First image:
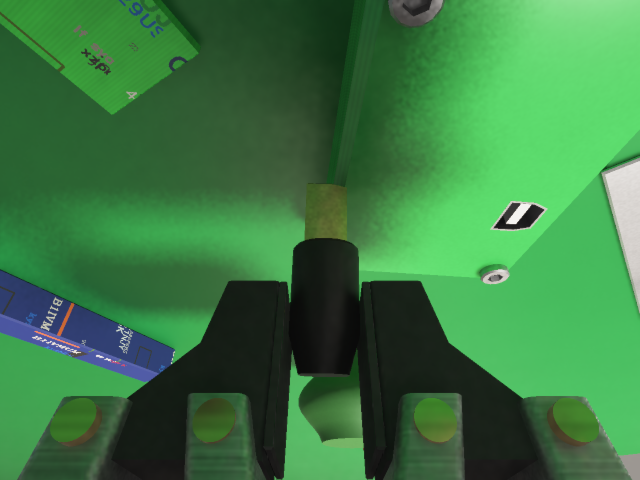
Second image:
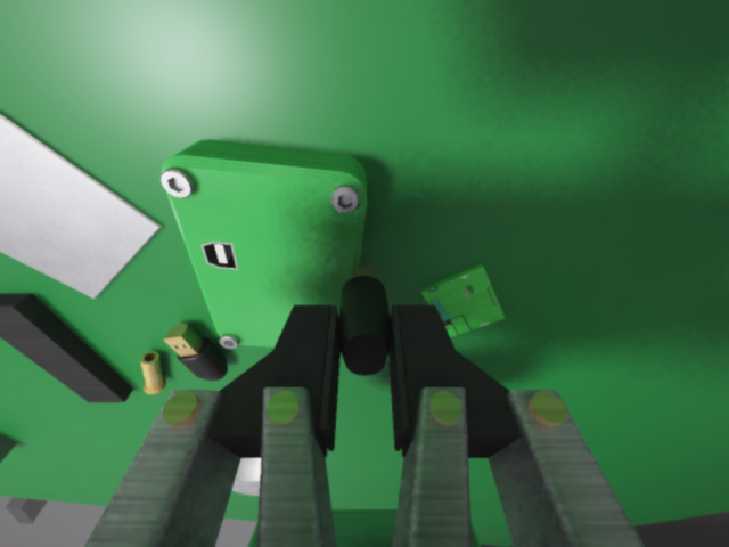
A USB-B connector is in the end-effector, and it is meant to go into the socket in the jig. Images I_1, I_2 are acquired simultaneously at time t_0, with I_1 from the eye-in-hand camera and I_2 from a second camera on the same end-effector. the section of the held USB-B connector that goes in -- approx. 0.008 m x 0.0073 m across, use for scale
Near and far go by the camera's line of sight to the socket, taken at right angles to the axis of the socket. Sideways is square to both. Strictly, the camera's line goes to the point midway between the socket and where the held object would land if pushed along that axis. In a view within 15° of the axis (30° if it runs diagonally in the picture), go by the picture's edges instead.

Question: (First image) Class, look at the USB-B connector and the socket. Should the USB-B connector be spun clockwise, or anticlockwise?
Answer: clockwise

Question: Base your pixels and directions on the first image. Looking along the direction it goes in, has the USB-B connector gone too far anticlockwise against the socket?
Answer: Yes

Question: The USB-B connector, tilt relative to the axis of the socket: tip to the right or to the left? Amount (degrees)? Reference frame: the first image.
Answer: right, 5.3°

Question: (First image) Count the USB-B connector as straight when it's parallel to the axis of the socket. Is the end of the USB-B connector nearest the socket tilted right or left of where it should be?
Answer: right

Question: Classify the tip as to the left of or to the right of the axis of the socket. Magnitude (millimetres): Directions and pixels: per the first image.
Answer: left, 35.1 mm

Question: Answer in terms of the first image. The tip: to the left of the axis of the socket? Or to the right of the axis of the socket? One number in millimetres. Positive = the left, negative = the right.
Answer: 35.1

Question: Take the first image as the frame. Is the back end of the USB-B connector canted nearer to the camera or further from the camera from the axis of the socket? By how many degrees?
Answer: further, 12.9°

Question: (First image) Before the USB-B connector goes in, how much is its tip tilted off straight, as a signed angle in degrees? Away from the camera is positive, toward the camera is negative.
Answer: -12.9°

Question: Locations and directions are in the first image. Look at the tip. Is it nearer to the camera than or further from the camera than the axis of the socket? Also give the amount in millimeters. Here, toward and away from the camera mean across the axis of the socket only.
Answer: nearer, 21.0 mm
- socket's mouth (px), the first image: [519, 217]
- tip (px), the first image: [326, 193]
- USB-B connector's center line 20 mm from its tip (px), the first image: [325, 296]
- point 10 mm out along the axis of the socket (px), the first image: [535, 257]
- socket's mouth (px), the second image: [219, 255]
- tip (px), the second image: [363, 279]
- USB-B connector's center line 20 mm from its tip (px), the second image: [364, 317]
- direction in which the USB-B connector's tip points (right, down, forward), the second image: [-0.02, -0.43, 0.90]
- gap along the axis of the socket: 1.1 mm
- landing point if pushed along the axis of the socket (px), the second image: [363, 276]
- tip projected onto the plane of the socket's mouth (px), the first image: [326, 189]
